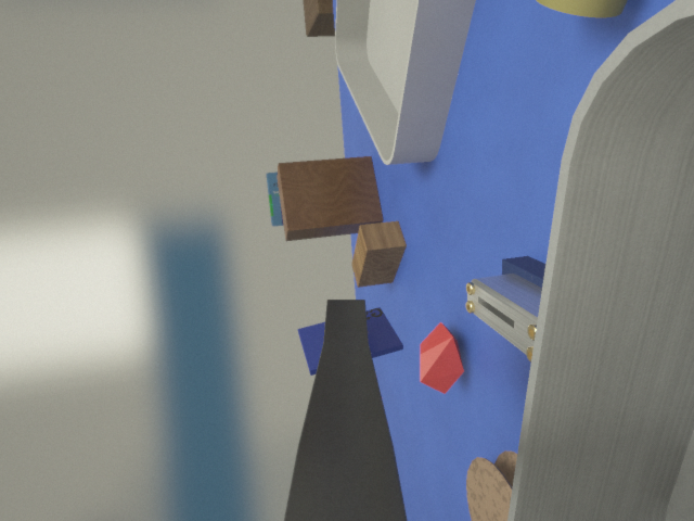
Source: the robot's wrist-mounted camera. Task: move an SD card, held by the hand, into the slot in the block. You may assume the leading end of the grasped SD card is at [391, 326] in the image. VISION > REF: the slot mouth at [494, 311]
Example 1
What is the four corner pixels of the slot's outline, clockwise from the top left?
[478, 296], [514, 321], [514, 328], [478, 302]

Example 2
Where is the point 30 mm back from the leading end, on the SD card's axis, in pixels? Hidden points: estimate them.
[309, 349]

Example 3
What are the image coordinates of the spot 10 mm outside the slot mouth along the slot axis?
[469, 315]

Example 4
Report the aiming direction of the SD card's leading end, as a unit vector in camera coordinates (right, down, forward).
[0.96, -0.23, 0.17]

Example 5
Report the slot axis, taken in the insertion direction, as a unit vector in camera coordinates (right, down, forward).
[0.97, -0.12, 0.21]

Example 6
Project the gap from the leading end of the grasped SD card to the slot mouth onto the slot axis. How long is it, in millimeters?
37.1 mm

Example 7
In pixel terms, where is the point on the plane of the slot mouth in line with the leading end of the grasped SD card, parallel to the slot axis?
[486, 312]

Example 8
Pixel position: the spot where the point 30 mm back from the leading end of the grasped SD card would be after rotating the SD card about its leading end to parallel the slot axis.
[307, 340]

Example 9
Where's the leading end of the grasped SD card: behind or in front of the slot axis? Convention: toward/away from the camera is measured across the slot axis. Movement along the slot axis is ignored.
Behind

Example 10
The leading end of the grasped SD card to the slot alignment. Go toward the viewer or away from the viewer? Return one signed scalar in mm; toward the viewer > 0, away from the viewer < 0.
6.4

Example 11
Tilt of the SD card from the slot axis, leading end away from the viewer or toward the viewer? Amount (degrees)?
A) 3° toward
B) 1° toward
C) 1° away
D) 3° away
A

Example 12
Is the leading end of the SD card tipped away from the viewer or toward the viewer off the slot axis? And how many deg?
Toward, 3°

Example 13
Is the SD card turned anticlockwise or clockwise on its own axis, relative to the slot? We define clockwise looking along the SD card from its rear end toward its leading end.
Clockwise

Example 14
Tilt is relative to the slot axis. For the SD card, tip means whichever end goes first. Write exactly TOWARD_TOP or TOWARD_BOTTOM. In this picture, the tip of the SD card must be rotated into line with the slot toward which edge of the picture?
TOWARD_BOTTOM

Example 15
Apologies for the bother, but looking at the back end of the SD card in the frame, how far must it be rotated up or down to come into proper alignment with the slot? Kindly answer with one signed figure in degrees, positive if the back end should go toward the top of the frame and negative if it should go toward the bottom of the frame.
+6°

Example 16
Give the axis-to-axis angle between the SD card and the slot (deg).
7°
